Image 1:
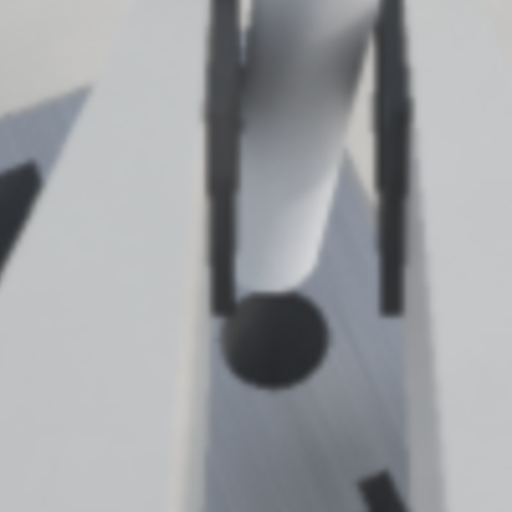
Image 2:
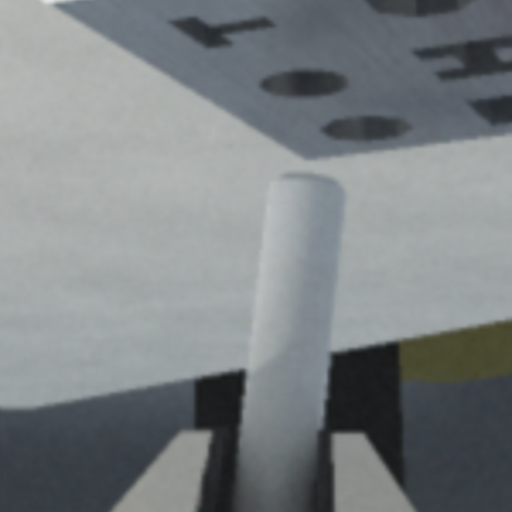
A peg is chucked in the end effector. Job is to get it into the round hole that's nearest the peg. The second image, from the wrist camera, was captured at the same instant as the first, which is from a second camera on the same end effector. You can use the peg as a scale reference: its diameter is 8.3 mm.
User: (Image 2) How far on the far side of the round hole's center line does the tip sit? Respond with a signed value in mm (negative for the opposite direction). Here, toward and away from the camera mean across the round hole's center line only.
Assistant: 4.2
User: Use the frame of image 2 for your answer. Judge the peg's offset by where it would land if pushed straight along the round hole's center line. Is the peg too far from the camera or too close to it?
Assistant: Too far from the camera, by 4.2 mm.
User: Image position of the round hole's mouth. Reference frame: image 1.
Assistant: (274, 338)
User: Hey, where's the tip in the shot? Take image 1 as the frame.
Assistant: (266, 251)
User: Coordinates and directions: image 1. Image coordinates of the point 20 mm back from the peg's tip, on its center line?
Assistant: (287, 145)
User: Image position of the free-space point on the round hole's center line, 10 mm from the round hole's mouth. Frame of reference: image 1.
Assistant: (267, 295)
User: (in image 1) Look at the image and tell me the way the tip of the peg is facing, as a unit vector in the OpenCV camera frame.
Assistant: [-0.09, 0.60, 0.79]
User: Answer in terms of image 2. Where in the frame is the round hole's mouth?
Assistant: (305, 84)
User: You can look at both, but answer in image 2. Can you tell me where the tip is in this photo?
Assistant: (309, 179)
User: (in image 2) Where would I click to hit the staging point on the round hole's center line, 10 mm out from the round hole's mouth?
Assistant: (307, 176)
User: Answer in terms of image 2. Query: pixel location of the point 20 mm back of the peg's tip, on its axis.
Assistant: (288, 366)
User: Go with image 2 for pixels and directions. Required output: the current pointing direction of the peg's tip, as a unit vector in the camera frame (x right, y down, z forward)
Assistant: [0.11, -0.97, 0.20]
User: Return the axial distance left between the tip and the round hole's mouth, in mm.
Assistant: 9.3
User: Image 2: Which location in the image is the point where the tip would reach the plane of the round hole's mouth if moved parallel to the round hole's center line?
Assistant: (307, 96)
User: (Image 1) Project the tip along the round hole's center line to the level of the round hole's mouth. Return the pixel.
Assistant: (272, 293)
